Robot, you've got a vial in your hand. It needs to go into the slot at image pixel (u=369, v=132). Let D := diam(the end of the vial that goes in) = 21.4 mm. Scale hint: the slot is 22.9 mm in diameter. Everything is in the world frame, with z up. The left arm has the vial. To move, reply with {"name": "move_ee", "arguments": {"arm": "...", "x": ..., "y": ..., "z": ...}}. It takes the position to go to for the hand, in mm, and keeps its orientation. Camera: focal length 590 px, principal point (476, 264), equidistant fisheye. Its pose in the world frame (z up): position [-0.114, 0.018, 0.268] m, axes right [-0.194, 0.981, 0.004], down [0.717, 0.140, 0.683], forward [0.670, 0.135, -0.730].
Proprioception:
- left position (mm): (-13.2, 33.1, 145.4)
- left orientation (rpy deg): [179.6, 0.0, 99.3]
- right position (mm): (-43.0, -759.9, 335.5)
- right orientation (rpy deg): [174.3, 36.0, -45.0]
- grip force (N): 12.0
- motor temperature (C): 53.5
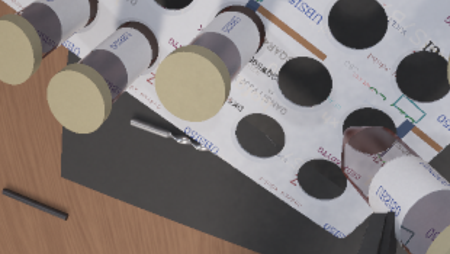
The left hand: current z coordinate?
145.4 mm

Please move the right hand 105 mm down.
{"name": "move_ee", "arguments": {"arm": "right", "x": -43.0, "y": -759.9, "z": 230.5}}

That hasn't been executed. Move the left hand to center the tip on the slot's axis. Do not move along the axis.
{"name": "move_ee", "arguments": {"arm": "left", "x": 4.5, "y": 36.9, "z": 145.4}}
